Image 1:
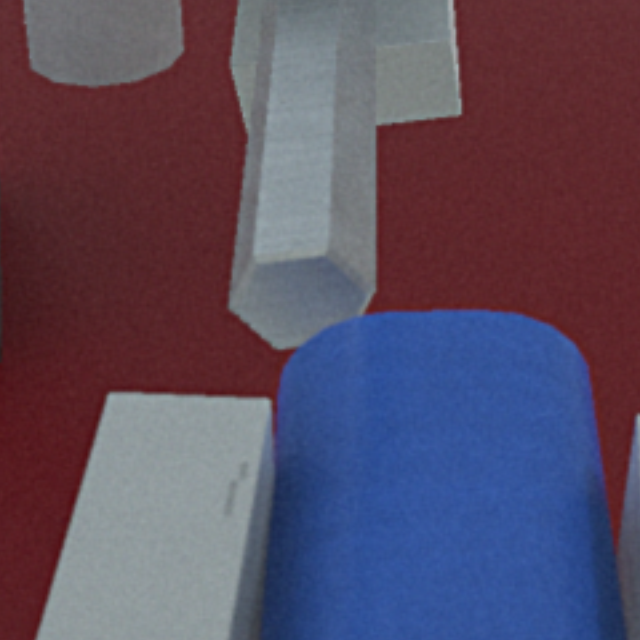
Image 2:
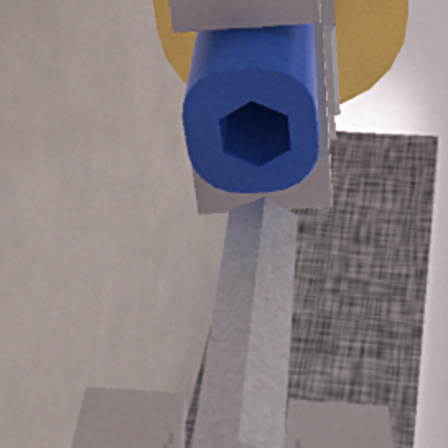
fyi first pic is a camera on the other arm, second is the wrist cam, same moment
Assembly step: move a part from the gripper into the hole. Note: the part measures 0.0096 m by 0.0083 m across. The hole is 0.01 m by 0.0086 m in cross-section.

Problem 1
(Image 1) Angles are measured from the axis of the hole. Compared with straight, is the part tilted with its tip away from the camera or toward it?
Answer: It's tilted with its tip toward the camera.
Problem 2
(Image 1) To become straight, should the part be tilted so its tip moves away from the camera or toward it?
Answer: It should be tilted so its tip moves away from the camera.
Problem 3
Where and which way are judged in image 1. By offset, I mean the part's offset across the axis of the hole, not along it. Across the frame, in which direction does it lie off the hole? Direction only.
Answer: left
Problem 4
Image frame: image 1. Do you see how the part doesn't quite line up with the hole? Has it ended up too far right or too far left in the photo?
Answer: It's ended up too far left.
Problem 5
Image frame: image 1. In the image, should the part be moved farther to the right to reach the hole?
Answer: Yes
